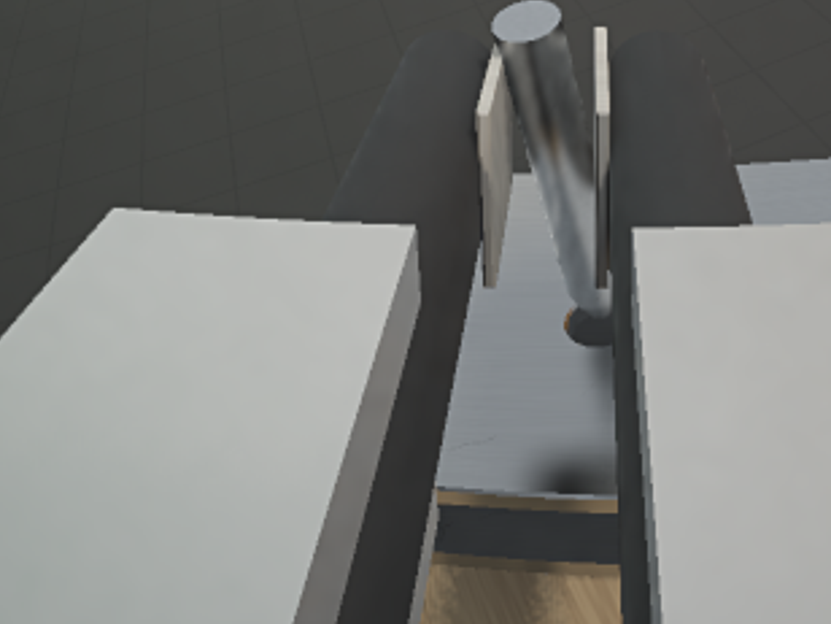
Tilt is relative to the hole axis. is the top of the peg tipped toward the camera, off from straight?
yes

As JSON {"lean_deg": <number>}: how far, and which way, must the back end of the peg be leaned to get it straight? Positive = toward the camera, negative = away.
{"lean_deg": -5}
